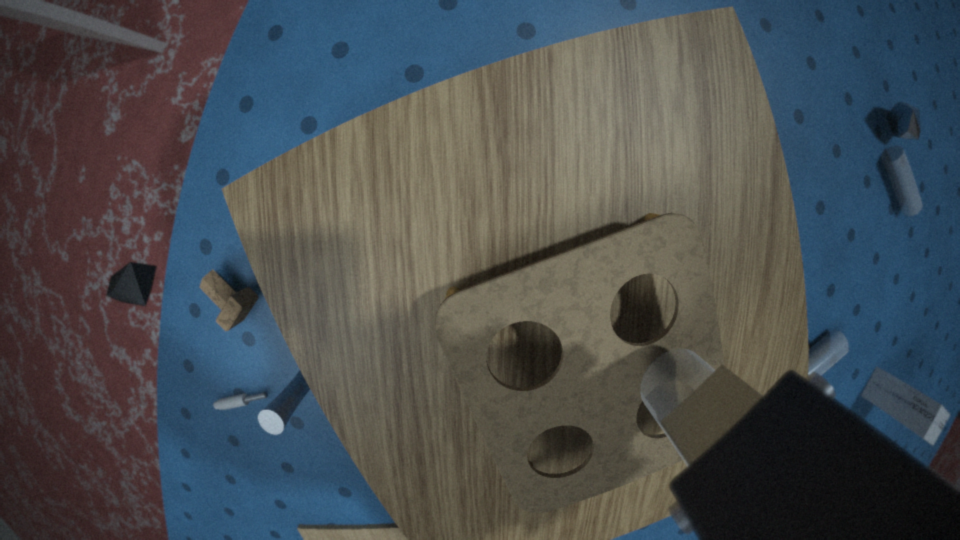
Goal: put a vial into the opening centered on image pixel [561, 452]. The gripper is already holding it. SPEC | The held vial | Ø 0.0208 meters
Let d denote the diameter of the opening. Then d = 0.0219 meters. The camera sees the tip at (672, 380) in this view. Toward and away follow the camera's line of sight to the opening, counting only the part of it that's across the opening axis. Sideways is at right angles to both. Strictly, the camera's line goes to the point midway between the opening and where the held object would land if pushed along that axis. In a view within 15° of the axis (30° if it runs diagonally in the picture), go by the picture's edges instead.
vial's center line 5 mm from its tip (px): (679, 388)
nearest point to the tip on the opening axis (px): (566, 470)
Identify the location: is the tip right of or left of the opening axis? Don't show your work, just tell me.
right
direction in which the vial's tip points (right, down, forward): [0.01, -0.20, 0.98]
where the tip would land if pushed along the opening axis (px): (660, 367)
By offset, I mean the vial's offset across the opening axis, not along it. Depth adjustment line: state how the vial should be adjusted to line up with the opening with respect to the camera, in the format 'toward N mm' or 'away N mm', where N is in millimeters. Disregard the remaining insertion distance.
away 10 mm
